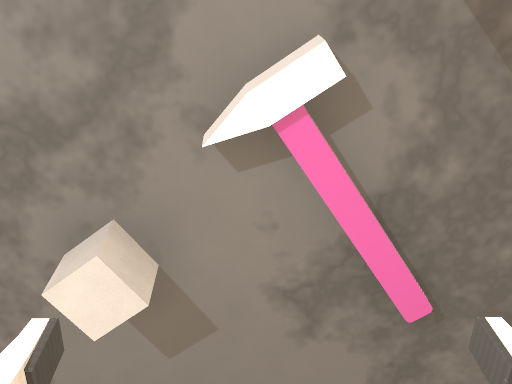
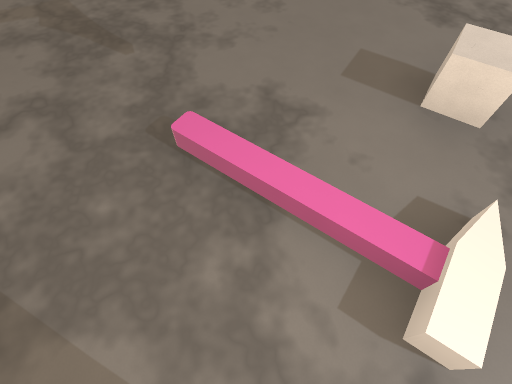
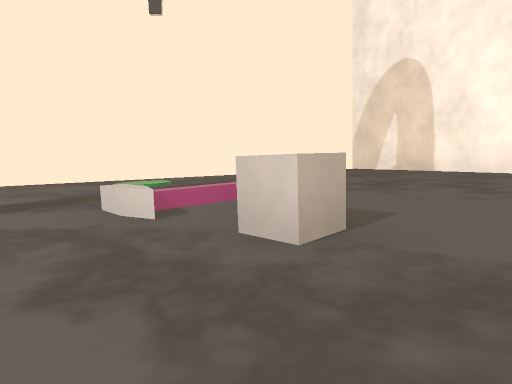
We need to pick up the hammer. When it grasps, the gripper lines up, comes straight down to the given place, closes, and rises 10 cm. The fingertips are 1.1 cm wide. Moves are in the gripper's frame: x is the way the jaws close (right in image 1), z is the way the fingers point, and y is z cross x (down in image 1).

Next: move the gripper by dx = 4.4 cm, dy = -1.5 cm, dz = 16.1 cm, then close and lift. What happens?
A finger hits the hammer on the way in.

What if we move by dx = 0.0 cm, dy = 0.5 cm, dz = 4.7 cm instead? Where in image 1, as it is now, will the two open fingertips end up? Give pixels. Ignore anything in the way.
(106, 252) and (411, 253)
